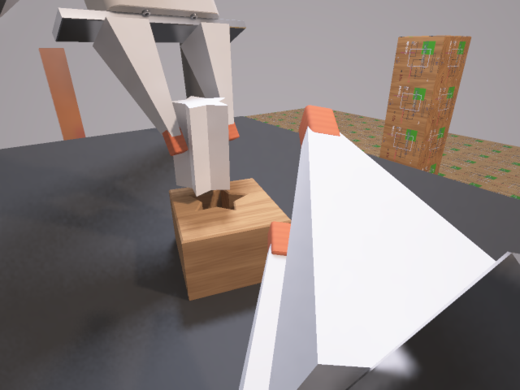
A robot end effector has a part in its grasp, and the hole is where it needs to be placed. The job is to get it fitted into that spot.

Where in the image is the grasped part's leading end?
(205, 183)
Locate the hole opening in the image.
(218, 198)
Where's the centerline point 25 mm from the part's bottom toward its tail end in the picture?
(203, 150)
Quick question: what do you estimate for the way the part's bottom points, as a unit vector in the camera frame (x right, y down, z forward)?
[-0.03, 0.89, 0.46]
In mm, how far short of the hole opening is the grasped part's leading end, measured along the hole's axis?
7.7 mm
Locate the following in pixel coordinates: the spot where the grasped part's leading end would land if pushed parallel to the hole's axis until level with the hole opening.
(206, 193)
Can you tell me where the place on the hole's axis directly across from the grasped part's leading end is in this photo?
(217, 188)
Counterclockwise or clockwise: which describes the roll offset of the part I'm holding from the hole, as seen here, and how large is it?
Counterclockwise, 26°.
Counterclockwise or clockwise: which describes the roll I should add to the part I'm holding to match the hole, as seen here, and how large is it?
Clockwise, 26°.
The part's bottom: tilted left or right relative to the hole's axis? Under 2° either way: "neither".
neither
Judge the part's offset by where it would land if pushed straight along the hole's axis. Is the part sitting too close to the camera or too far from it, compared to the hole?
Too far
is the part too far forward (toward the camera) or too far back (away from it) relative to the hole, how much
too far back, 10.7 mm
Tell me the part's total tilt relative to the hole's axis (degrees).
3
